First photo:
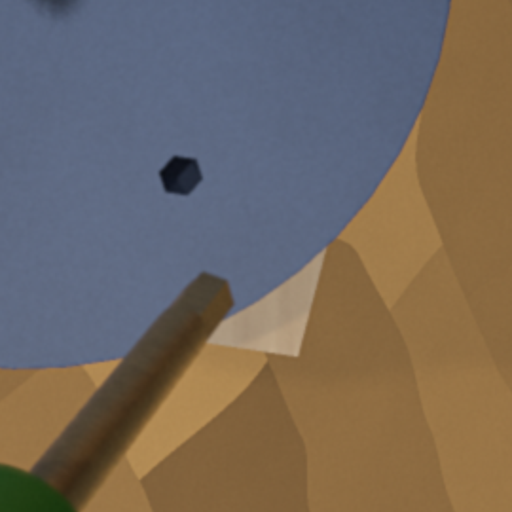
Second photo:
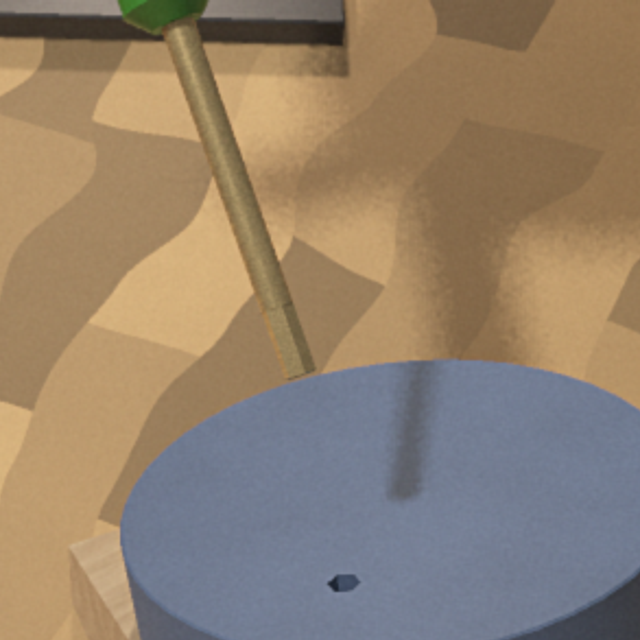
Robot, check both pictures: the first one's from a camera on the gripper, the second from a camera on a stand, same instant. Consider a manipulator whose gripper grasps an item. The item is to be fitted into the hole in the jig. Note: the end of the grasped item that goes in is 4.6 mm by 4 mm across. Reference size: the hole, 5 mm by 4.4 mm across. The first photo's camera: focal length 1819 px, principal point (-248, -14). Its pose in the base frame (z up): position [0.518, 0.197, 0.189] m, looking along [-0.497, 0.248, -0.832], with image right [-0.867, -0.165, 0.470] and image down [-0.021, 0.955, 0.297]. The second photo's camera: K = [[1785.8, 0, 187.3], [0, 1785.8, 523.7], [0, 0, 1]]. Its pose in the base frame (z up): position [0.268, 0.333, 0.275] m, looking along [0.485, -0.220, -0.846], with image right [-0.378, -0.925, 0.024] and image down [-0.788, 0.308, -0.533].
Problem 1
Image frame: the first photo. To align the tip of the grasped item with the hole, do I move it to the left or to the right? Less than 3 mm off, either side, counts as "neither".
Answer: Right

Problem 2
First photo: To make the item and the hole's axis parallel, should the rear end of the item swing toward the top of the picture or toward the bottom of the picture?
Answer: Down

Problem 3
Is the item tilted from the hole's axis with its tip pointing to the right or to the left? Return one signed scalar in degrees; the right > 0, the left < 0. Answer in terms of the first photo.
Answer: 29
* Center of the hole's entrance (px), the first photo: (180, 175)
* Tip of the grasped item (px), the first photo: (210, 294)
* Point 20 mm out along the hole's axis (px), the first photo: (228, 247)
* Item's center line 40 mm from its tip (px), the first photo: (70, 473)
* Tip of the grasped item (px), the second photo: (301, 376)
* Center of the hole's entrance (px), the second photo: (344, 583)
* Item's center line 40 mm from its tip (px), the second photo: (203, 98)
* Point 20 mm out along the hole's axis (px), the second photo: (328, 464)
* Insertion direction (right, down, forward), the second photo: [0.16, 0.84, 0.52]
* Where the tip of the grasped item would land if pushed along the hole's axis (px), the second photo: (328, 568)
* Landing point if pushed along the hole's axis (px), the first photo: (137, 171)

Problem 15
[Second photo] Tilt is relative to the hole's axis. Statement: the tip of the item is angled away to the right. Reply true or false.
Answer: true
